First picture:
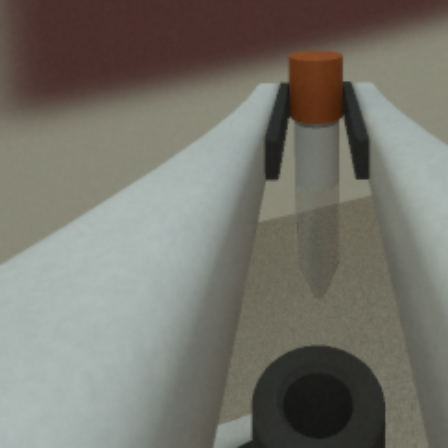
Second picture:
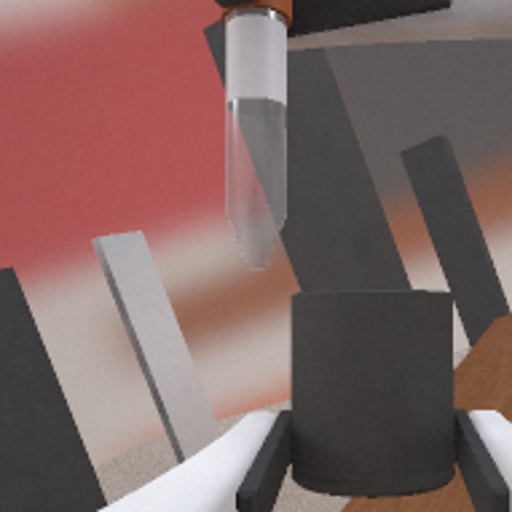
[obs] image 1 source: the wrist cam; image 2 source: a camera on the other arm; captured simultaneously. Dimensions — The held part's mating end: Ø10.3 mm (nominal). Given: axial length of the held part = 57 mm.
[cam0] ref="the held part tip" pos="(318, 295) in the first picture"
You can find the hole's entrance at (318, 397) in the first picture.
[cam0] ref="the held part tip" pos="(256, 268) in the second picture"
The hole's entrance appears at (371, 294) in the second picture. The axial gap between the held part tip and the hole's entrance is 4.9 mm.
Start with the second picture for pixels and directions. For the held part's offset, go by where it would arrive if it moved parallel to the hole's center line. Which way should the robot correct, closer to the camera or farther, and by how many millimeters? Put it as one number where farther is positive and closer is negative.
-9.7 mm
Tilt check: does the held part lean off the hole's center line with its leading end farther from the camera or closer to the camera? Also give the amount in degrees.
0°
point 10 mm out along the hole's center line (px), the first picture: (317, 348)
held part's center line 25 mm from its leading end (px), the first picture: (317, 193)
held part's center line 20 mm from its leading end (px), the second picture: (256, 153)
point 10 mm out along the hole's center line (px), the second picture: (371, 231)
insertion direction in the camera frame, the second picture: [0.01, 1.00, -0.06]
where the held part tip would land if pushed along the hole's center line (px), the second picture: (256, 297)
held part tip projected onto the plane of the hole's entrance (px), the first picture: (319, 315)
